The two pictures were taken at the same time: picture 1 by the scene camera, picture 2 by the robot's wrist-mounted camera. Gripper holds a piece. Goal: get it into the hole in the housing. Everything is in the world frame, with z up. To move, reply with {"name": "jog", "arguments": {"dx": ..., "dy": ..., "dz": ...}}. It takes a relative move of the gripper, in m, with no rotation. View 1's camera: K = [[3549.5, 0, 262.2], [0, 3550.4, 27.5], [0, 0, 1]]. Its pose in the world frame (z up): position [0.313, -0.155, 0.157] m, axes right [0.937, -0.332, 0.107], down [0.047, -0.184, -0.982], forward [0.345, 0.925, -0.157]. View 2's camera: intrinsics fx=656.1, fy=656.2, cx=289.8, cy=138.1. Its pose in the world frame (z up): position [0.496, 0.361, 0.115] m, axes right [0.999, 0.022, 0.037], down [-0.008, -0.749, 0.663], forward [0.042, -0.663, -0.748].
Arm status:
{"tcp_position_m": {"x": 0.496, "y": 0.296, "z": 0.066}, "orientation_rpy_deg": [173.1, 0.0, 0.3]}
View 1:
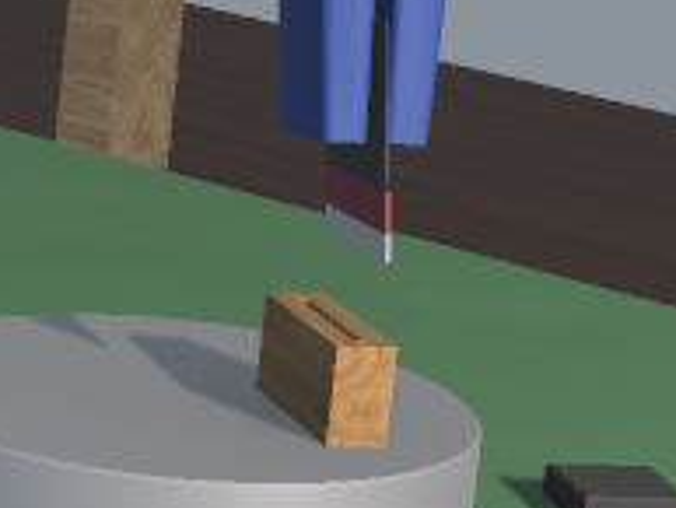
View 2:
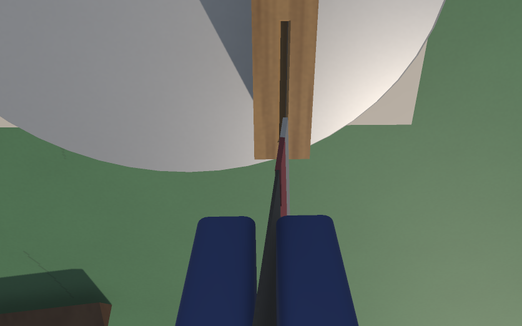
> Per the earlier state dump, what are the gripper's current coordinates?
{"x": 0.496, "y": 0.296, "z": 0.066}

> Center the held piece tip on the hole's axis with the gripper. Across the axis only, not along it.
{"name": "jog", "arguments": {"dx": 0.000, "dy": 0.007, "dz": 0.000}}
